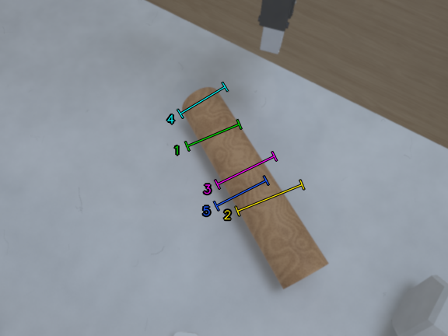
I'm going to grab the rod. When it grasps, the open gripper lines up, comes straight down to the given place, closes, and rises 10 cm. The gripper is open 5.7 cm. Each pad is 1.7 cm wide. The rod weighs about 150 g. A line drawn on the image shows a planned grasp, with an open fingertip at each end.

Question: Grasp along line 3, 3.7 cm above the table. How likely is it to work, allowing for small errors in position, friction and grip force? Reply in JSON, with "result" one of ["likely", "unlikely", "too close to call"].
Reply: {"result": "unlikely"}
